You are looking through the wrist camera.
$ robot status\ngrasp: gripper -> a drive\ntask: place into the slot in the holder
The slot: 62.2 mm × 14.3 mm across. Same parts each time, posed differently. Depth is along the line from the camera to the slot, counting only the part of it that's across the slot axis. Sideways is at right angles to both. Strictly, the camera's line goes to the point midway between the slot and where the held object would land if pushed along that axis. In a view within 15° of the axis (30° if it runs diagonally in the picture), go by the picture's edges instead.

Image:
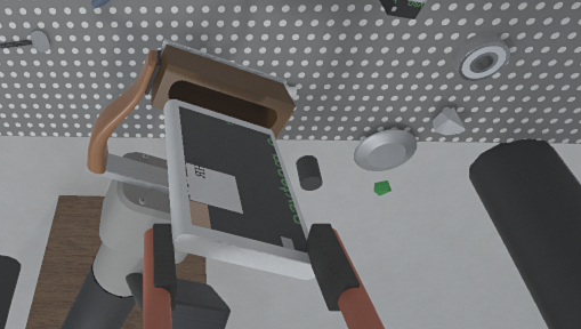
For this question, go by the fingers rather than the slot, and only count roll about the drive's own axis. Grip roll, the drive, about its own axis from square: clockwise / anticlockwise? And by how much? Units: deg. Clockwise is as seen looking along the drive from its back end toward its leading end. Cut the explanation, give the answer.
clockwise, 20.3°

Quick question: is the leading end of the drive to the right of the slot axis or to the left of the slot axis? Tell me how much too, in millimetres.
left, 4 mm

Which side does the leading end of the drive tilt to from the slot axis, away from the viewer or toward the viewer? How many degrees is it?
toward, 5.0°

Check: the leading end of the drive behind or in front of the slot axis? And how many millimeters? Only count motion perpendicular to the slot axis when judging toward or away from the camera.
in front, 7 mm
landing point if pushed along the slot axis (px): [213, 97]
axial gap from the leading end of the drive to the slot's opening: 26 mm

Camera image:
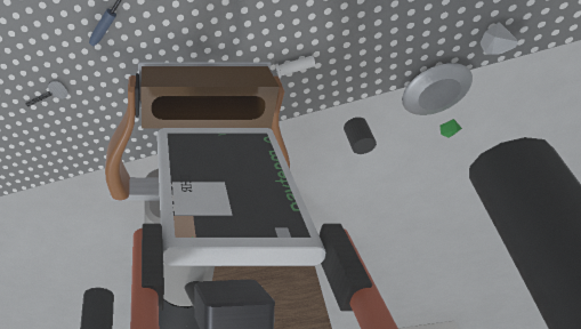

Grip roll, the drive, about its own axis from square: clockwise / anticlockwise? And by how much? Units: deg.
0.0°

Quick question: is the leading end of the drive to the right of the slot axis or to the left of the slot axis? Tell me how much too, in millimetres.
0 mm

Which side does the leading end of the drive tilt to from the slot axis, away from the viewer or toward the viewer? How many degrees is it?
0.0°

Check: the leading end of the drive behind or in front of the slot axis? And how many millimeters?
0 mm
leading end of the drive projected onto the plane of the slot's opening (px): [208, 108]
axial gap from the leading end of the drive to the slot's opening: 29 mm

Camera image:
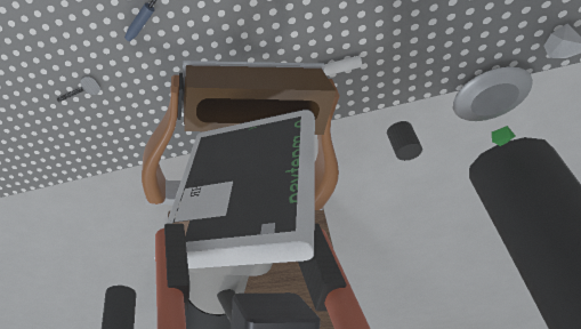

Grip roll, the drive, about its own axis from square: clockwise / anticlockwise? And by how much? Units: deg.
anticlockwise, 24.6°

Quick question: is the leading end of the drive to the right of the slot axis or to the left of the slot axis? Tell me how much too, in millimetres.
left, 5 mm
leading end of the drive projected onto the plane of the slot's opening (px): [247, 112]
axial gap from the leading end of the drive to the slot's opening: 17 mm

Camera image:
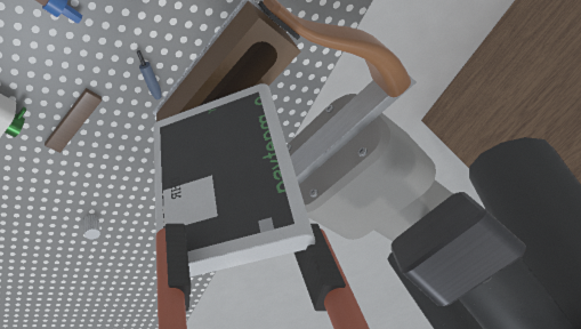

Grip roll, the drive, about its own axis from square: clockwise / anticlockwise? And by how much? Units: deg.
anticlockwise, 25.8°

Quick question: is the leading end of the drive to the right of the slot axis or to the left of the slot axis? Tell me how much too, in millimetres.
left, 8 mm

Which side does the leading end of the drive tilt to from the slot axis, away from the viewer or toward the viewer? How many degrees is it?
toward, 11.8°

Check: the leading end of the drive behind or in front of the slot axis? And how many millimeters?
behind, 2 mm
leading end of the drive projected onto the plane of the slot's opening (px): [209, 107]
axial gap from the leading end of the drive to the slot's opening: 3 mm

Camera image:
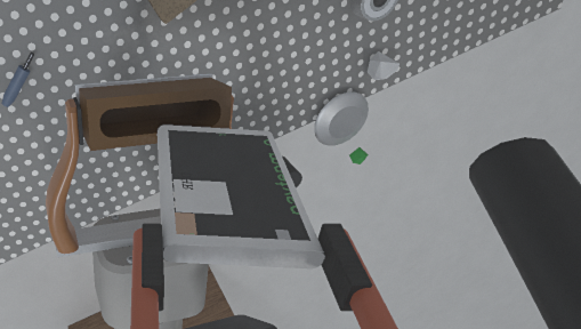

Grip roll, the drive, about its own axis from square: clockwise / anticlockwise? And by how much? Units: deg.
clockwise, 3.9°

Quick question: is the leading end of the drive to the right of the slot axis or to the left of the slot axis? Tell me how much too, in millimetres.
right, 24 mm

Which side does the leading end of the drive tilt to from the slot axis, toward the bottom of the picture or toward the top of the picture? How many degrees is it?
up, 13.7°

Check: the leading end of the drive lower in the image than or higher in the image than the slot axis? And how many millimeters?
lower, 8 mm
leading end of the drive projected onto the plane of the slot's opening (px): [207, 130]
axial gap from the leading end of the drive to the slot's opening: 9 mm

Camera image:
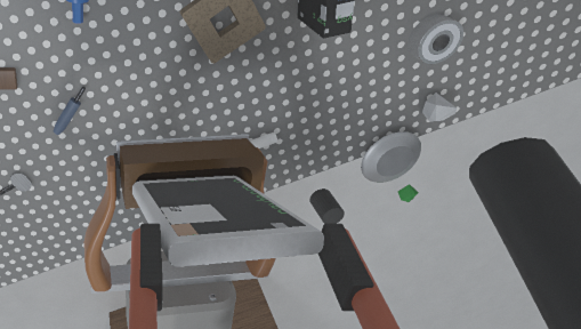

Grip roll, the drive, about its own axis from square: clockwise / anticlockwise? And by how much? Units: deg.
anticlockwise, 0.9°

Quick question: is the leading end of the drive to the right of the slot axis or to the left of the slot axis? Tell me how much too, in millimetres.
left, 5 mm

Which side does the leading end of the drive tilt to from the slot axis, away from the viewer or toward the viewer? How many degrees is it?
away, 7.8°
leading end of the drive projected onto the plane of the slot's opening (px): [185, 185]
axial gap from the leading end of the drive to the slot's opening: 2 mm

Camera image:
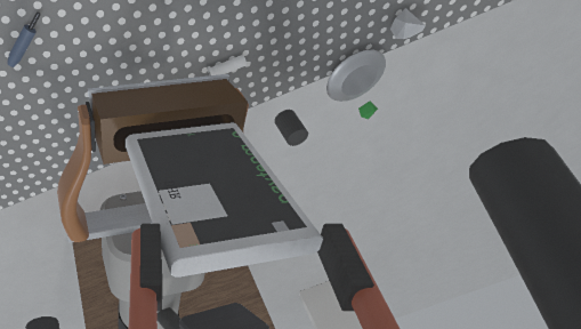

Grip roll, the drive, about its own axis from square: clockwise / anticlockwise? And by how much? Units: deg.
clockwise, 0.1°

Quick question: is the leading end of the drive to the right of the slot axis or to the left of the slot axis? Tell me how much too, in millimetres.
right, 2 mm

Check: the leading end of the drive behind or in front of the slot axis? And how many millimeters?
behind, 2 mm
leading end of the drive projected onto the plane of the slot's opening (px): [180, 133]
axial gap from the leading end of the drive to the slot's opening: 3 mm

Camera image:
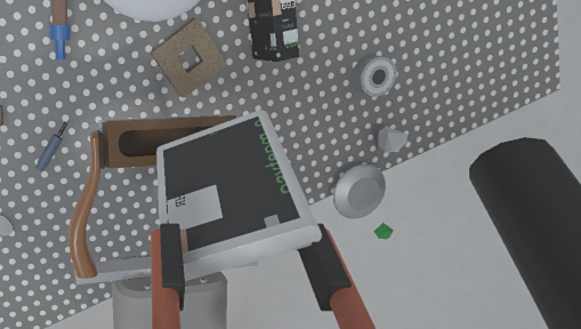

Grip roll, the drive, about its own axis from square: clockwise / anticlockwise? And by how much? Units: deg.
anticlockwise, 23.3°

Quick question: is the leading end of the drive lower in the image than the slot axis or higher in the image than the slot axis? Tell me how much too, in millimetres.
higher, 4 mm

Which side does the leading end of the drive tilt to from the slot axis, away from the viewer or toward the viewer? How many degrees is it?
away, 9.5°

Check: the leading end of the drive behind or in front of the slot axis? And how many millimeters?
behind, 11 mm
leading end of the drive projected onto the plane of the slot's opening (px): [194, 135]

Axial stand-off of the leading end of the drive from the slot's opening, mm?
Unclear from nearly end-on: about 18 to 45 mm. A side view would help.
